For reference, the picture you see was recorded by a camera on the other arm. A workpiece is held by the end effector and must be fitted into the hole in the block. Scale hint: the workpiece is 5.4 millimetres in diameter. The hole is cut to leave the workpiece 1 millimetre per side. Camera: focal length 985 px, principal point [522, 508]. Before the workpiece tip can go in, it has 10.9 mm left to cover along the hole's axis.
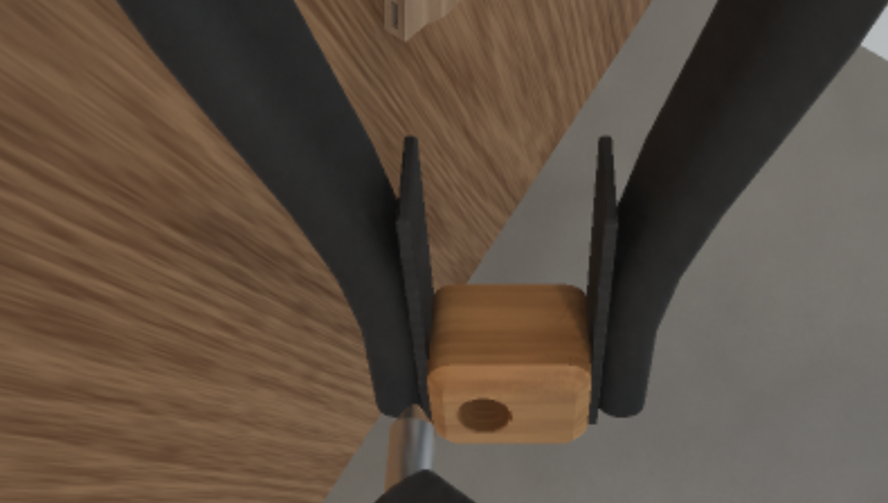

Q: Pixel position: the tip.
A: [414, 407]
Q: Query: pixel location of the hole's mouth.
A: [483, 416]
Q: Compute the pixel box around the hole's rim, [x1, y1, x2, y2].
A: [457, 400, 510, 432]
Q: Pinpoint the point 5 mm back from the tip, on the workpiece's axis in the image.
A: [411, 443]
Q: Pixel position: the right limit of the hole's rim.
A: [510, 418]
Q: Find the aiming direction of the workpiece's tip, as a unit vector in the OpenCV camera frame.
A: [0.01, -0.89, 0.46]
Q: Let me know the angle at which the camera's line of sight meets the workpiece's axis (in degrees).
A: 57°
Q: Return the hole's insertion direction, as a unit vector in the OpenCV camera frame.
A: [0.00, -0.84, 0.54]
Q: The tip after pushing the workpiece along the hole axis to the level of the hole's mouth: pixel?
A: [419, 338]
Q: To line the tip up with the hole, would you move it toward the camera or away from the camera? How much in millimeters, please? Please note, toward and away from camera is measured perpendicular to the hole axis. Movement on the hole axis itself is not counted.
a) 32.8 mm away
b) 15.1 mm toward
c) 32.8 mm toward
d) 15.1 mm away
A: d
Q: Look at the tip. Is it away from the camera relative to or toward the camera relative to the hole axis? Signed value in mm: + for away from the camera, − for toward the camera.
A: -15.1
